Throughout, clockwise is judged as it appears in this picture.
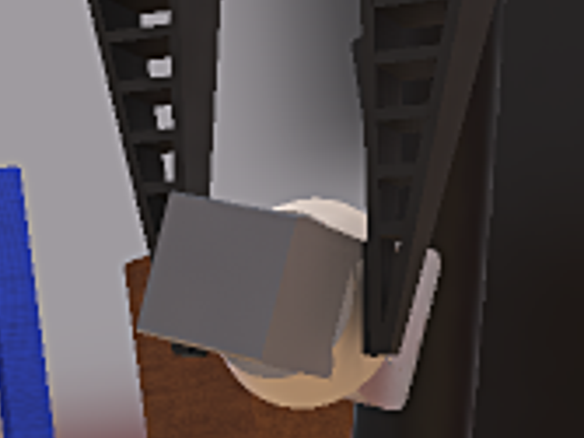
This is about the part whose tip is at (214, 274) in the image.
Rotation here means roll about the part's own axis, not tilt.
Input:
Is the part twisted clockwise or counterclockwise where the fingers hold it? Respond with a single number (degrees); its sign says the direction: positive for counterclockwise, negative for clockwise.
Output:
-14
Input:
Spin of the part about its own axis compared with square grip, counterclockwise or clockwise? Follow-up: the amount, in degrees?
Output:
14° clockwise
